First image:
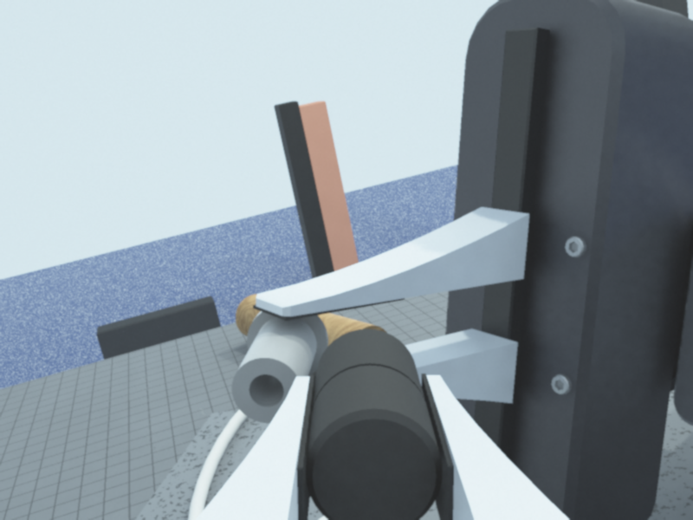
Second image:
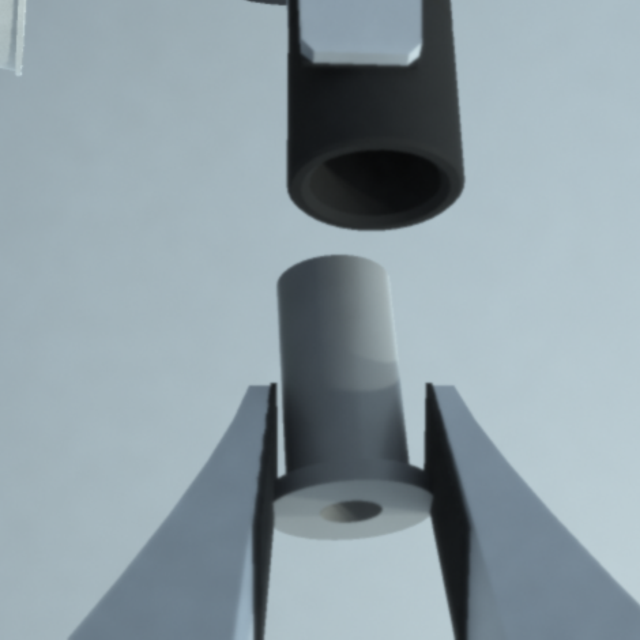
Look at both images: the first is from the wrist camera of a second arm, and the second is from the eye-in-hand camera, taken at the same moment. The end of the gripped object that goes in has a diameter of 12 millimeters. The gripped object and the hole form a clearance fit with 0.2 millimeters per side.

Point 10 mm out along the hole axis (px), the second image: [379, 285]
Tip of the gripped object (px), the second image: [333, 284]
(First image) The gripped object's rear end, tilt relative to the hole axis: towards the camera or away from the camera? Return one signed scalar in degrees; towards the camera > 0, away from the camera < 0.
+3.4
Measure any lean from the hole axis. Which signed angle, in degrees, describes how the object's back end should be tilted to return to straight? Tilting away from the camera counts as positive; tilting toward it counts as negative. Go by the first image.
+3.4°
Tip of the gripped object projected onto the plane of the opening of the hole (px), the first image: [265, 394]
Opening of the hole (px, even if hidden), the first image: [366, 376]
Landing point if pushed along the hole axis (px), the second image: [332, 271]
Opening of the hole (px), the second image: [375, 190]
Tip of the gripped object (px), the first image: [266, 390]
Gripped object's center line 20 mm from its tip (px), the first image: [284, 348]
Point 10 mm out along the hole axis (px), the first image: [365, 357]
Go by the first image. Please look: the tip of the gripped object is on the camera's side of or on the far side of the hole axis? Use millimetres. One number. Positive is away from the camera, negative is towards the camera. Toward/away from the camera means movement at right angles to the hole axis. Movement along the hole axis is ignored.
+5.0
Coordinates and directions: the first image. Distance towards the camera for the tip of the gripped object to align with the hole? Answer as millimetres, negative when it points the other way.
+5.0
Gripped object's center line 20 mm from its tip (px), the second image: [347, 463]
